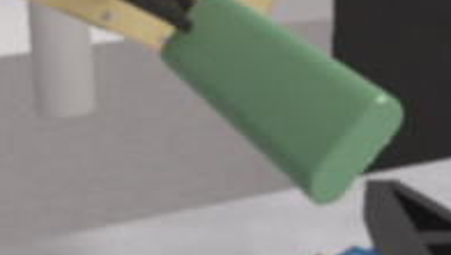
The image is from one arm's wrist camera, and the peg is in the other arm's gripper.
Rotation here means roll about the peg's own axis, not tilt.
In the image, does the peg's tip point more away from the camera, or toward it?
Toward
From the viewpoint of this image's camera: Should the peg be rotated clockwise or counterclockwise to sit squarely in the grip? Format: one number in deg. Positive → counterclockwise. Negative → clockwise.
+13
